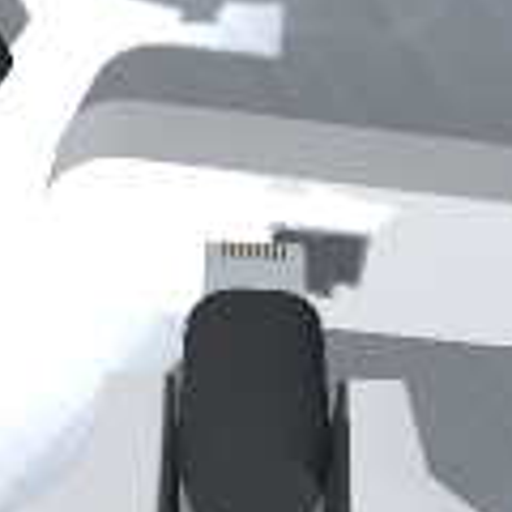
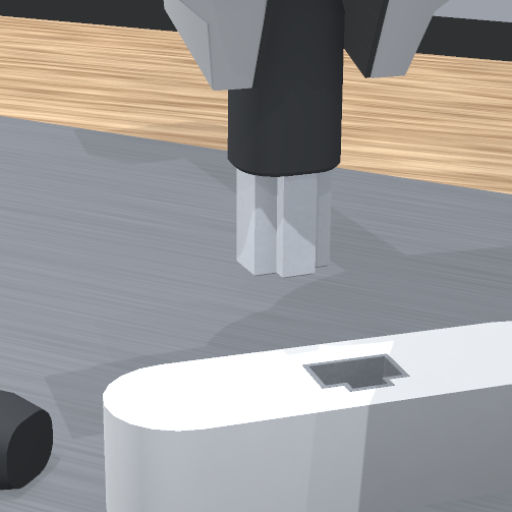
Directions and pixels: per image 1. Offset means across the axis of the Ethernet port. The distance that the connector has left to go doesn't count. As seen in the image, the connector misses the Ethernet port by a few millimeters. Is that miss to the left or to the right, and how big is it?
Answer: To the left, 8 mm
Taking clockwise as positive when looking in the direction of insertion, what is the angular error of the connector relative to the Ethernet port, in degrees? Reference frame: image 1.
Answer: -4.7°
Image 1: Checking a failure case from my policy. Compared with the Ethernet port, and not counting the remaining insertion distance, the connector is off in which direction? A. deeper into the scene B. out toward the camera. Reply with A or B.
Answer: B
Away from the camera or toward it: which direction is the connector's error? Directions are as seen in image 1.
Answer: Toward the camera.
